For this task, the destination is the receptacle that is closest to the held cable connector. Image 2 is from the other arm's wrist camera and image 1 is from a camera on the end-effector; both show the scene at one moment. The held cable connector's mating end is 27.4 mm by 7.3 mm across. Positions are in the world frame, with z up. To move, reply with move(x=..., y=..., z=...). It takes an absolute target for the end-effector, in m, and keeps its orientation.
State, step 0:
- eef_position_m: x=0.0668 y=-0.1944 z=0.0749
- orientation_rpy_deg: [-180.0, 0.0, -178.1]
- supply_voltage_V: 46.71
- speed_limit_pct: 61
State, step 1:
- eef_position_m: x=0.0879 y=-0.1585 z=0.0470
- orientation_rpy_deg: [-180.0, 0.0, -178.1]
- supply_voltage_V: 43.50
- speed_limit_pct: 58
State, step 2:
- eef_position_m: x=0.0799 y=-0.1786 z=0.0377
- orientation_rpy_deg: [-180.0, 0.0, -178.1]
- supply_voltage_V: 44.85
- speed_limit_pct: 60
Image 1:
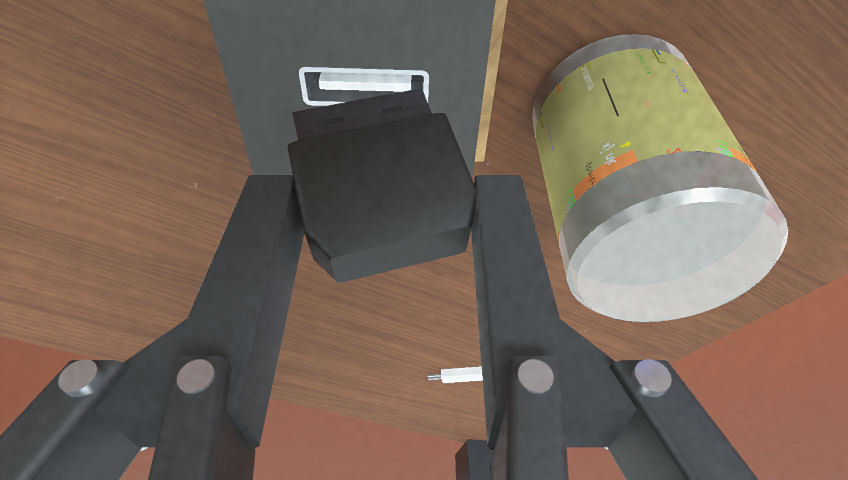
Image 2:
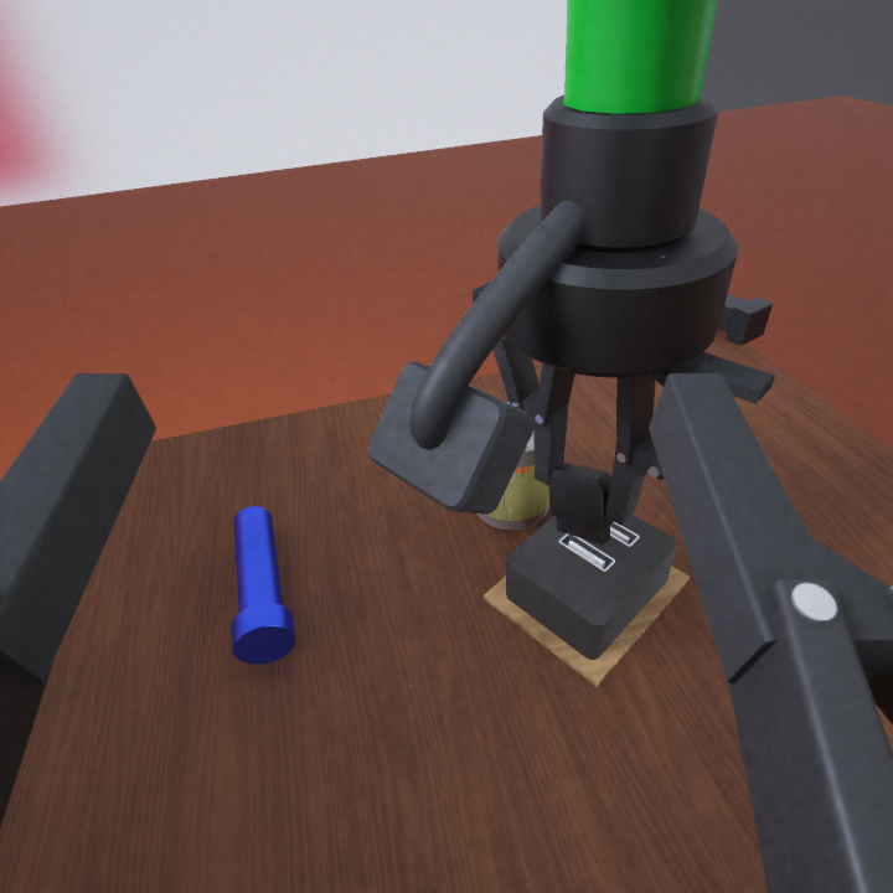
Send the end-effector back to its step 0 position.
move(x=0.0668, y=-0.1944, z=0.0749)

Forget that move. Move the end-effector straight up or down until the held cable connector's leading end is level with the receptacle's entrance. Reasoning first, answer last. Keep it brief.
Now at x=0.0799 y=-0.1786 z=0.0377
Move by x=0.0000 y=0.0000 z=-0.0161
x: 0.0799 + 0.0000 = 0.0799
y: -0.1786 + 0.0000 = -0.1786
z: 0.0377 - 0.0161 = 0.0216
Answer: move(x=0.0799, y=-0.1786, z=0.0216)
